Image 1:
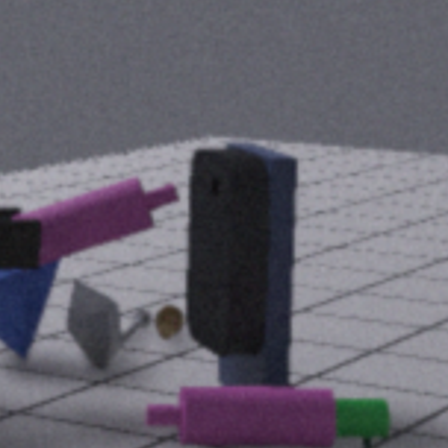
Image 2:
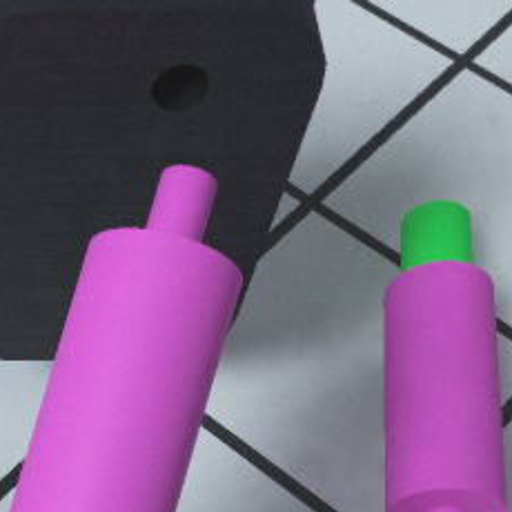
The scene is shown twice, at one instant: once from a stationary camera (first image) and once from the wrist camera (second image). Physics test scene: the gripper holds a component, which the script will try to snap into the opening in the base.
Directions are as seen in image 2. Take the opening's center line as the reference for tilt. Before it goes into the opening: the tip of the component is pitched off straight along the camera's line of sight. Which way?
Toward the lens
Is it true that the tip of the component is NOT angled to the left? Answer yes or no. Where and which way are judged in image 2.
yes
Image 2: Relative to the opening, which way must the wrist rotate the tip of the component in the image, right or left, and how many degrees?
Left, 23 degrees
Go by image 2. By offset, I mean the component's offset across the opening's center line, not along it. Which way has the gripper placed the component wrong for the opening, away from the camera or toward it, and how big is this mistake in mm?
Away from the camera, 1.4 mm.
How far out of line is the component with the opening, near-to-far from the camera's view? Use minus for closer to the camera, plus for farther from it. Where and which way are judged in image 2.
+1.4 mm
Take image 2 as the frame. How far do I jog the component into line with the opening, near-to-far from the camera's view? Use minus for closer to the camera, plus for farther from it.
-1.4 mm
